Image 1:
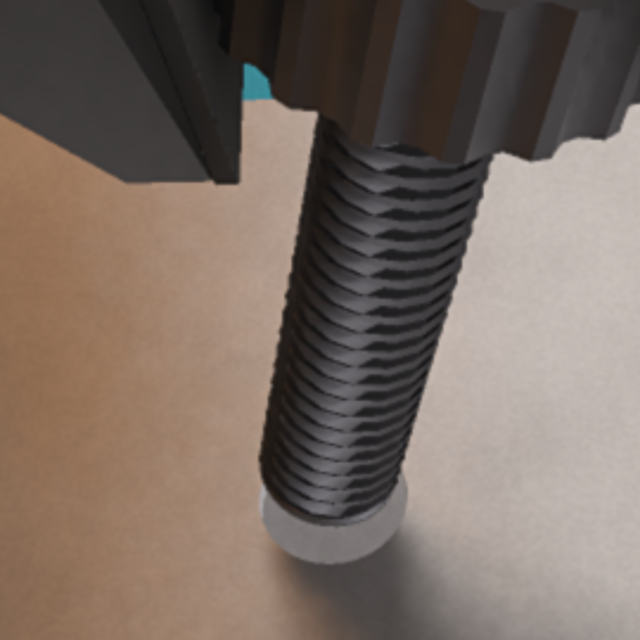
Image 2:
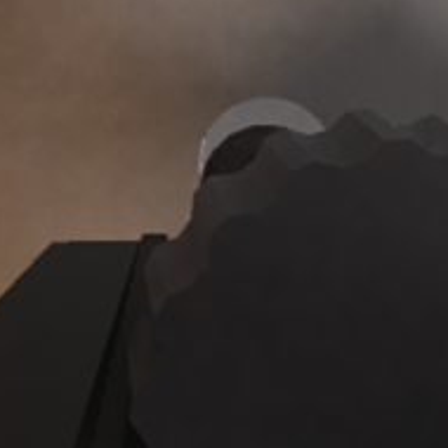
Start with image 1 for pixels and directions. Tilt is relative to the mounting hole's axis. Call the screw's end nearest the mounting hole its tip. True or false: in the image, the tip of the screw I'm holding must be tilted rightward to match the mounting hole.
True

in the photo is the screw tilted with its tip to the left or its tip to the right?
left

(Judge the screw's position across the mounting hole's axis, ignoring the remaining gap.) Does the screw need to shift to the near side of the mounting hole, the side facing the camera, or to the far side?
far
